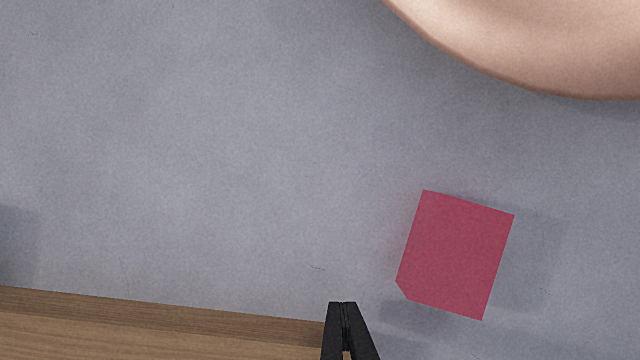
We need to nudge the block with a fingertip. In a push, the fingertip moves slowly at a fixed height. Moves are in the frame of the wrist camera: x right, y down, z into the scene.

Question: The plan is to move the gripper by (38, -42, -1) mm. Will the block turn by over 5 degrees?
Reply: Yes
